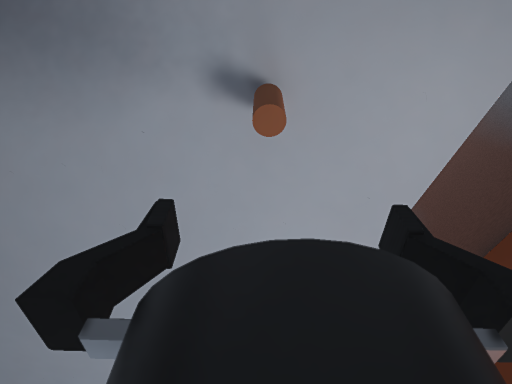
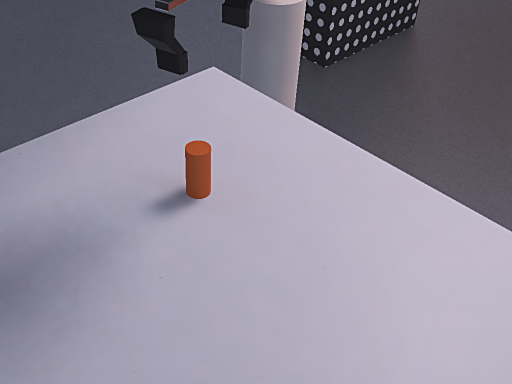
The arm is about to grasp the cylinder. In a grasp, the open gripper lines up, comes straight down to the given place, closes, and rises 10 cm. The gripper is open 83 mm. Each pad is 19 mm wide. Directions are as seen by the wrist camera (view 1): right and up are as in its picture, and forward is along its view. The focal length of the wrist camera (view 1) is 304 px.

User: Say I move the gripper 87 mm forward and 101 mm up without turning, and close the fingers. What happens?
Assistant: The fingers miss it, and close on air.

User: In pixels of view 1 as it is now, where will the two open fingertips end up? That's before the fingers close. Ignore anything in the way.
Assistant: (209, 61) and (330, 64)

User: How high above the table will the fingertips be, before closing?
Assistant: 14 mm
